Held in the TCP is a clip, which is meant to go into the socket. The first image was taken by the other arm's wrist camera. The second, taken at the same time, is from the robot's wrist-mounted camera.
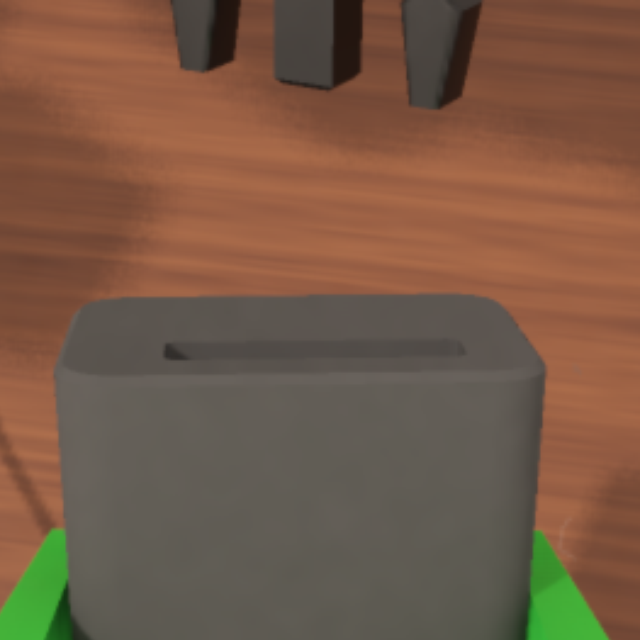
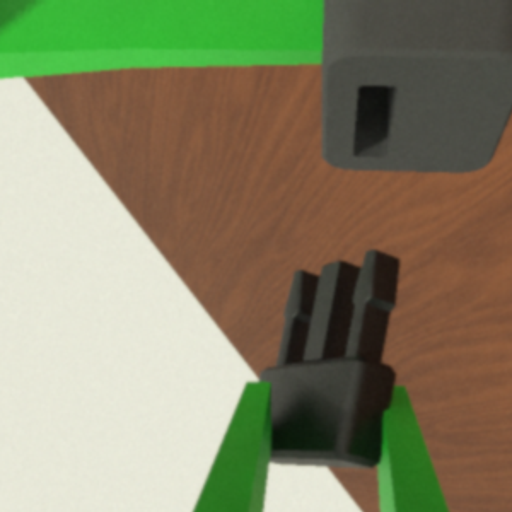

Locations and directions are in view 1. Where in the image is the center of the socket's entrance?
(314, 349)
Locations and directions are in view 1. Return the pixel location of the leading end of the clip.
(317, 81)
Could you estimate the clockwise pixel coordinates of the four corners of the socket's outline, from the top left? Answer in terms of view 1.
(164, 342), (459, 338), (468, 356), (162, 360)
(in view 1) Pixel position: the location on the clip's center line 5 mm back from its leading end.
(318, 18)
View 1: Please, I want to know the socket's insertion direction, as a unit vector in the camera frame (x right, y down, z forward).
[0.00, 0.91, 0.42]
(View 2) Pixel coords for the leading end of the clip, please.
(344, 265)
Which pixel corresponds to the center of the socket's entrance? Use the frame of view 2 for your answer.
(373, 124)
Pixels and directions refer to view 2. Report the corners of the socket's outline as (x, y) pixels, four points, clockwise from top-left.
(358, 85), (398, 86), (386, 157), (352, 156)
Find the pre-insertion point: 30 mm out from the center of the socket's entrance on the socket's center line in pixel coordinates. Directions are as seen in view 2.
(369, 303)
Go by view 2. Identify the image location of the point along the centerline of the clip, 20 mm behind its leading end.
(321, 386)
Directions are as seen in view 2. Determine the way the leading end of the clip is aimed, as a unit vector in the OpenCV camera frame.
[0.19, -0.97, 0.14]
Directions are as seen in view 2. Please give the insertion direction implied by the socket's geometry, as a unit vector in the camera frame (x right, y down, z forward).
[0.03, -0.99, 0.14]
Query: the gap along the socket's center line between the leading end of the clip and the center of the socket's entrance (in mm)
24
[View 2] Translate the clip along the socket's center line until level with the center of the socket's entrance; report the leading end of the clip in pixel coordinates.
(348, 123)
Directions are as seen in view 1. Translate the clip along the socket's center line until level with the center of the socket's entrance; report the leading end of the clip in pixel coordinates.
(315, 361)
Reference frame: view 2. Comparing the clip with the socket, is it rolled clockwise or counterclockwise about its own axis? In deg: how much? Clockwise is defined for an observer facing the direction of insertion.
32 degrees clockwise
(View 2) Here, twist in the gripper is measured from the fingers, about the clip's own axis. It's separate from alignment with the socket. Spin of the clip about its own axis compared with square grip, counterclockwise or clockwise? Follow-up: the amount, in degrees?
32 degrees clockwise
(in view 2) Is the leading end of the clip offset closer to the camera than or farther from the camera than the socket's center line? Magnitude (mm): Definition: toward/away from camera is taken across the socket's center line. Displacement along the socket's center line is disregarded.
0 mm
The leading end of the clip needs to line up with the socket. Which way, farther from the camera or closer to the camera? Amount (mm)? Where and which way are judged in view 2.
0 mm
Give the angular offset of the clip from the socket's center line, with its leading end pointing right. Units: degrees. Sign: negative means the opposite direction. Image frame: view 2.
9
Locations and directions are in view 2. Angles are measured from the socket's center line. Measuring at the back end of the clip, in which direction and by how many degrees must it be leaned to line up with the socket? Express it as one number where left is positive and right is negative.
-9°
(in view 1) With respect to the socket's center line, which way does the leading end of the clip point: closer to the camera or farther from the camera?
Farther
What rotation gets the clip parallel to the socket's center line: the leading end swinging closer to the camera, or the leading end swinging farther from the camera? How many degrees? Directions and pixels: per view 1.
9 degrees closer
